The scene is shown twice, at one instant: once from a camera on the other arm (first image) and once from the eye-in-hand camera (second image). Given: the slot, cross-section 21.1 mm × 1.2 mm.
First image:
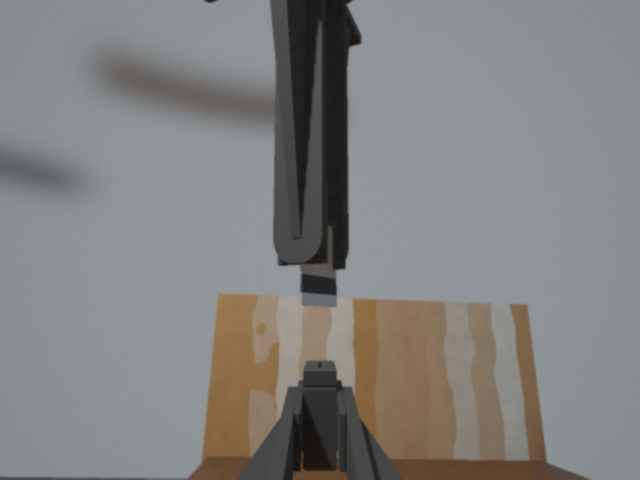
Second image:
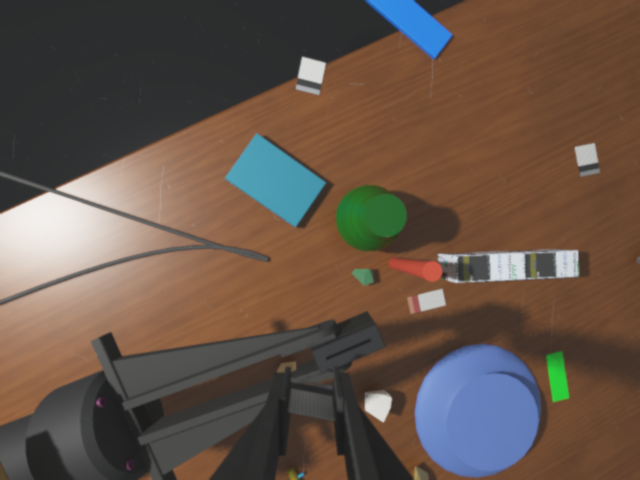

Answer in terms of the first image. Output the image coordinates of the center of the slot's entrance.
(319, 364)
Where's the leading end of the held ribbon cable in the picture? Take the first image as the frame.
(319, 306)
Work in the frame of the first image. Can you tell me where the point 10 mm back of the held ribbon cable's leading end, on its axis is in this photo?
(319, 276)
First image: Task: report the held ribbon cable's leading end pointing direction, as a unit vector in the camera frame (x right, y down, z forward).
[0.00, 0.98, -0.19]
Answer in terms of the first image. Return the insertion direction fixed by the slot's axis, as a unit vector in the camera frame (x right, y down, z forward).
[0.00, 0.98, -0.19]
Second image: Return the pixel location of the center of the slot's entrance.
(348, 349)
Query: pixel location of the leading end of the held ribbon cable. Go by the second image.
(311, 382)
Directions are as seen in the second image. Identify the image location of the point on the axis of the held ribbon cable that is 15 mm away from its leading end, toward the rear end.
(311, 398)
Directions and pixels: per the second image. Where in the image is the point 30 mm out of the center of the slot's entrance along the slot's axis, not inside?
(356, 373)
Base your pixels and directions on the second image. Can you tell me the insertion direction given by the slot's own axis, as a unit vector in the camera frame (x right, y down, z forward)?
[-0.02, -0.03, 1.00]
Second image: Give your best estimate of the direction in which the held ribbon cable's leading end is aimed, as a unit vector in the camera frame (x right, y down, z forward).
[-0.02, -0.03, 1.00]
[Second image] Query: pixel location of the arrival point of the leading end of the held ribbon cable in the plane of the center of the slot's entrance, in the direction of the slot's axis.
(311, 365)
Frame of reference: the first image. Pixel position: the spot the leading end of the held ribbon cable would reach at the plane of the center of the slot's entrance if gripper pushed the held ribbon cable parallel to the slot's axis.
(319, 370)
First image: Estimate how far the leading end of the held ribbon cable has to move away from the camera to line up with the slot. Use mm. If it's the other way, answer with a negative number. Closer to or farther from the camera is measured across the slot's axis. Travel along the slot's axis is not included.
18
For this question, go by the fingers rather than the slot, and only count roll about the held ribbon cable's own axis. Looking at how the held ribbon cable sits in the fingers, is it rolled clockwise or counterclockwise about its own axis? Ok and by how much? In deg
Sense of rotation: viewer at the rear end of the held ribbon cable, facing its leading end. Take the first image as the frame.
11° clockwise
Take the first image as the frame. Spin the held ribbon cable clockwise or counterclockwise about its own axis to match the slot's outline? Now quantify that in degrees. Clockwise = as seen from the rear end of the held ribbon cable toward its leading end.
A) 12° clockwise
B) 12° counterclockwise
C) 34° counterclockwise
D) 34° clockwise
C
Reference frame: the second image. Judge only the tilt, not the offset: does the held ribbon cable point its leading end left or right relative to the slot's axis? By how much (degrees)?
0°
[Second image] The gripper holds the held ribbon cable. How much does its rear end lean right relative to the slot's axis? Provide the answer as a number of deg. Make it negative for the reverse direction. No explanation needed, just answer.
0
